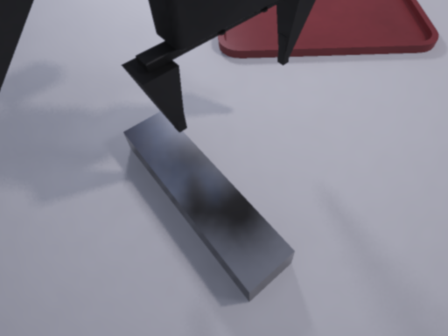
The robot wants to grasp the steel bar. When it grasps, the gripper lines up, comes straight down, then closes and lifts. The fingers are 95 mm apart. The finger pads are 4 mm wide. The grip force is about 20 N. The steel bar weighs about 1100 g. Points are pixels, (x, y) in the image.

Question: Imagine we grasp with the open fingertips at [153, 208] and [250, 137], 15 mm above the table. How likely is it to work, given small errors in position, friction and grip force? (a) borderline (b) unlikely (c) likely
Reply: a
